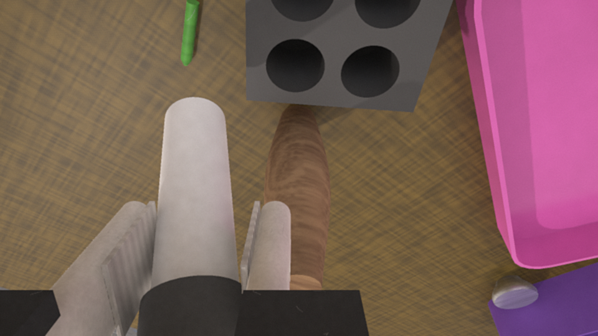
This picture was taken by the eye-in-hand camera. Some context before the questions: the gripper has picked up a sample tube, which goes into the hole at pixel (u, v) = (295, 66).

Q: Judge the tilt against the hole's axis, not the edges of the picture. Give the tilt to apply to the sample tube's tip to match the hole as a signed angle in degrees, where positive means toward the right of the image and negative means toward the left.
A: +11°
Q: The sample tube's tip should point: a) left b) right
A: b
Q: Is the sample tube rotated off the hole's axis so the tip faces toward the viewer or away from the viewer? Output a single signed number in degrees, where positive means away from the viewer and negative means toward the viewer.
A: 0
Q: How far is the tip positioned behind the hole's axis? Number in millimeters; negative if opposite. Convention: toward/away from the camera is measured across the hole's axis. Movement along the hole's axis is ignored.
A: 13
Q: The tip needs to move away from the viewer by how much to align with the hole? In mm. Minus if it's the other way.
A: -13
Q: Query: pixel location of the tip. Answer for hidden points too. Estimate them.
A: (195, 119)
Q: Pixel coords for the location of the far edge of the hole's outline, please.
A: (288, 91)
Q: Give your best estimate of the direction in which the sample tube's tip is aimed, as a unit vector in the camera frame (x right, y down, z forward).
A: [-0.18, -0.71, 0.68]
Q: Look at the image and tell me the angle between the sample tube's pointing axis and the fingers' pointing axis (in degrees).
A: 26
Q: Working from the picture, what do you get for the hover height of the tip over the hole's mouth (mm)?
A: 23
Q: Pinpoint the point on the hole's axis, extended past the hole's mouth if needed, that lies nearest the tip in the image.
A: (294, 103)
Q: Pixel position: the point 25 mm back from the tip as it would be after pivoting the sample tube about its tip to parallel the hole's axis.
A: (178, 172)
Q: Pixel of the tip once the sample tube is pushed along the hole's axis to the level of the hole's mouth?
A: (207, 81)
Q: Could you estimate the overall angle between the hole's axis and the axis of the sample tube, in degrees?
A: 11
